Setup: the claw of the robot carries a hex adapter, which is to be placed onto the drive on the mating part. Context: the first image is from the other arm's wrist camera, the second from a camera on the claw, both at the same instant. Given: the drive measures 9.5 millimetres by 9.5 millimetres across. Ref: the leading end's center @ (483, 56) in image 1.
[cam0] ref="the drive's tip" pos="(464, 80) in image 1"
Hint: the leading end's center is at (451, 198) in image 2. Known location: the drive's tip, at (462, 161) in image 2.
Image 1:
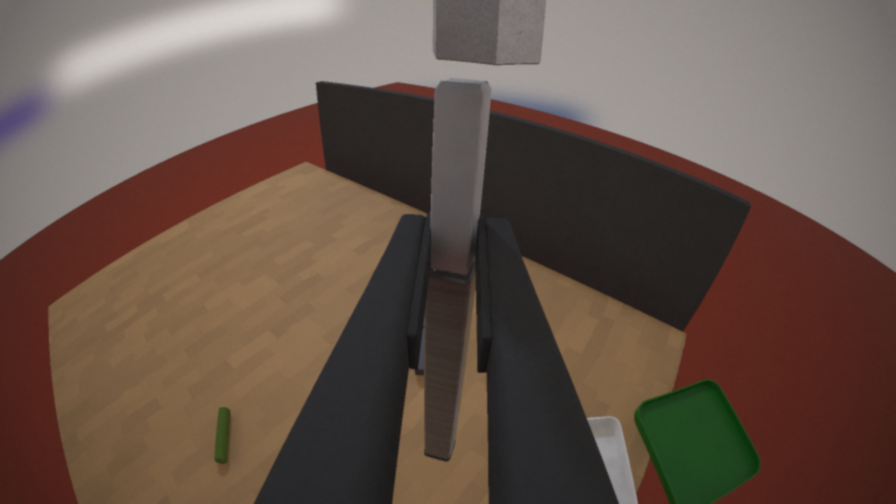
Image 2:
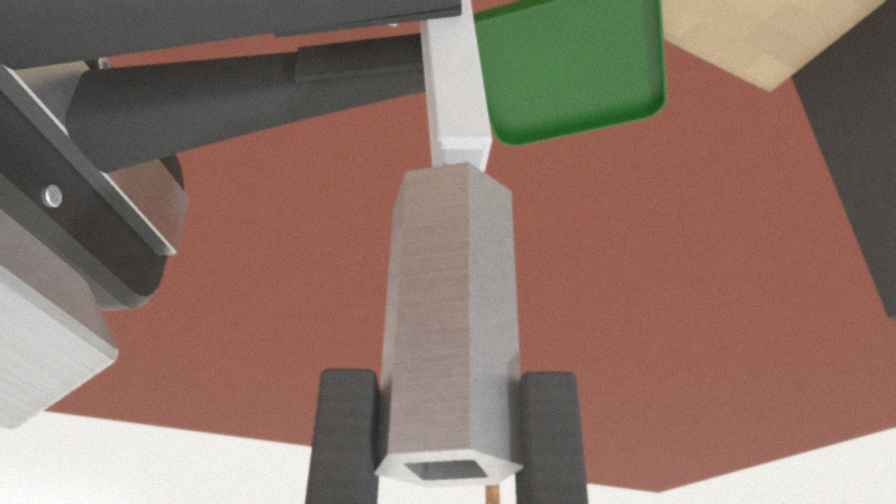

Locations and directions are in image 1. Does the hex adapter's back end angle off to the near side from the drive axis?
yes
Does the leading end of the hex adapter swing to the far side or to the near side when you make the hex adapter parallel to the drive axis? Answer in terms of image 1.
near side
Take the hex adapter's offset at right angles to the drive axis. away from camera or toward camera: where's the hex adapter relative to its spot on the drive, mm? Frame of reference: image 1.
toward camera, 3 mm
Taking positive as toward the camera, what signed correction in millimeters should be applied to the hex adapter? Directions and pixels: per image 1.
-3 mm
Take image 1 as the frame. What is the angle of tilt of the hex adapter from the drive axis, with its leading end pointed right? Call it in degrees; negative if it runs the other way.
1
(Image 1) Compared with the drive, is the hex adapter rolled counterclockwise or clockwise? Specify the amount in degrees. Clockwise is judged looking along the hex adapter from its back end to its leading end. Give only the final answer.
21° counterclockwise
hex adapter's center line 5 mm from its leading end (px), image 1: (485, 31)
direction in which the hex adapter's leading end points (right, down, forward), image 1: [-0.02, 0.78, 0.62]
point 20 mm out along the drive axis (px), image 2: (474, 258)
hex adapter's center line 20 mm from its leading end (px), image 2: (449, 298)
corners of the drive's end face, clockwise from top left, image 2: (442, 146), (487, 147), (481, 176), (438, 175)
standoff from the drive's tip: 5 mm
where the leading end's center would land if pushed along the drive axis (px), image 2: (448, 175)
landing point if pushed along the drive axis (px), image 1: (481, 83)
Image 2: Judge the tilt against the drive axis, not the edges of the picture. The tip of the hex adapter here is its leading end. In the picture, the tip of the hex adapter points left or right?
right
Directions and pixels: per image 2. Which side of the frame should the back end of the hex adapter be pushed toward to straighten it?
Right
